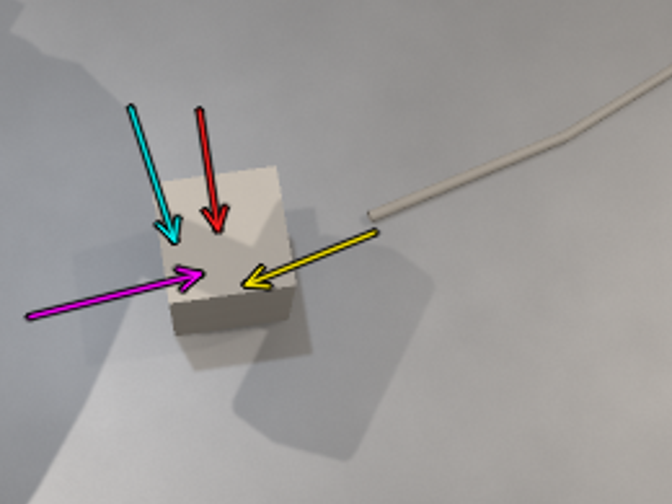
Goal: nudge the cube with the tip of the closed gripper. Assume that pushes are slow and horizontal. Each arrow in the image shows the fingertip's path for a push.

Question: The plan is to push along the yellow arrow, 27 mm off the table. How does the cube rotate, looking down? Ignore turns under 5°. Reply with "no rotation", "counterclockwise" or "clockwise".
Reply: clockwise
